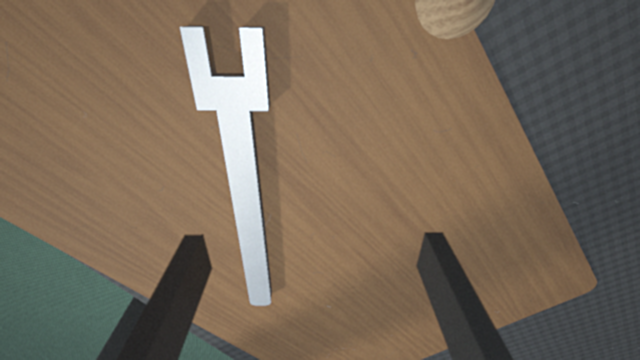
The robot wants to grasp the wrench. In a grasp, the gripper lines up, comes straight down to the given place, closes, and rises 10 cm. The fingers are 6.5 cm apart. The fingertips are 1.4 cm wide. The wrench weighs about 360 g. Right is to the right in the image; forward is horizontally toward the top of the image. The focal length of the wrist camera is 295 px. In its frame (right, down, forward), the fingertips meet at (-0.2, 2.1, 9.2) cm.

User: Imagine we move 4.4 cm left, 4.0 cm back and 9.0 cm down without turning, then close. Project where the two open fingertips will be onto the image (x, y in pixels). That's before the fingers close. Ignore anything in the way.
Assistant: (194, 193) and (296, 193)

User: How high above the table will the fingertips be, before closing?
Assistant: 1.5 cm

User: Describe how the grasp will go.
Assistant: The fingers miss it, and close on air.

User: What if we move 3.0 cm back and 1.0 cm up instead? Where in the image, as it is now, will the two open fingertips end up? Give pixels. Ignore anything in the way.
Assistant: (217, 335) and (412, 332)

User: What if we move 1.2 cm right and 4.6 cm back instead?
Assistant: (263, 333) and (428, 331)
